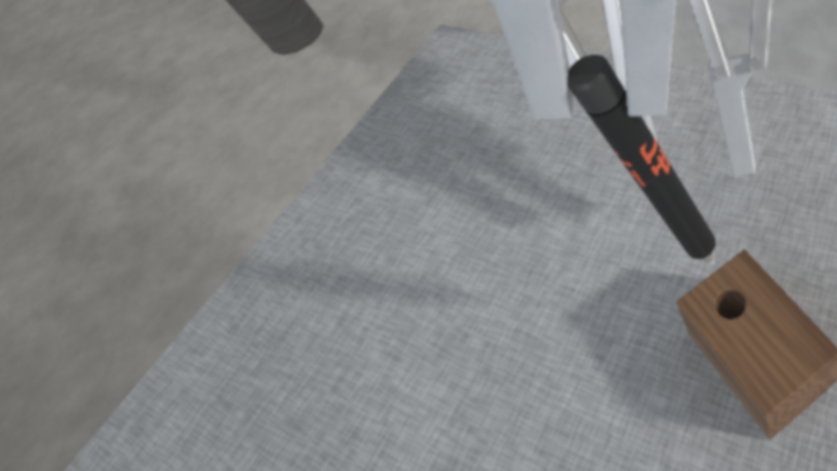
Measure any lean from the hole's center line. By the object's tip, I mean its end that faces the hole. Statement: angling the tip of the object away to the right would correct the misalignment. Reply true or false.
false

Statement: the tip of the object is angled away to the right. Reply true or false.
true

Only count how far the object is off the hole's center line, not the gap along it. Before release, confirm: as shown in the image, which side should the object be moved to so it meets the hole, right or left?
Right
